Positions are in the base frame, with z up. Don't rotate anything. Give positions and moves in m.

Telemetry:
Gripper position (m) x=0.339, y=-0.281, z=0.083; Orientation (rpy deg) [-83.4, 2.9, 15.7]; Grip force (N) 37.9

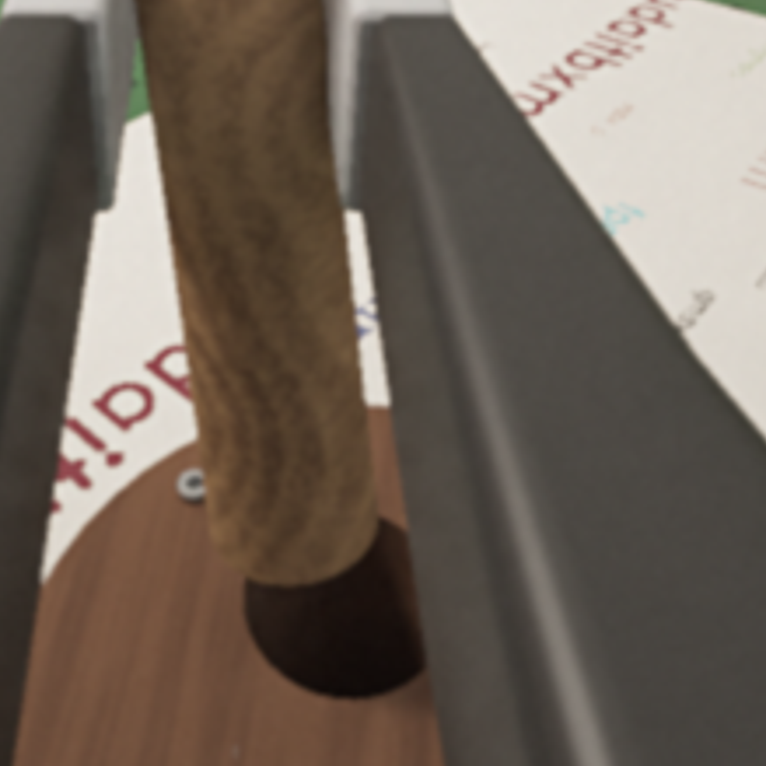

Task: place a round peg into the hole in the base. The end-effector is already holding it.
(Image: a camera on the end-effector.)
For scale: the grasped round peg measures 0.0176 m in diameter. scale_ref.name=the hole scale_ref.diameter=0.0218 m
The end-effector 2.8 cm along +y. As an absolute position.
x=0.339, y=-0.253, z=0.083

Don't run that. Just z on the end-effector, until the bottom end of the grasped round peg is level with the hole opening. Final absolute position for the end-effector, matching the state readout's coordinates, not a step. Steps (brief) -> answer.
Now at x=0.339, y=-0.281, z=0.083
Move by x=0.000, y=0.000, z=-0.011
x: 0.339 + 0.000 = 0.339
y: -0.281 + 0.000 = -0.281
z: 0.083 - 0.011 = 0.072
Answer: x=0.339, y=-0.281, z=0.072
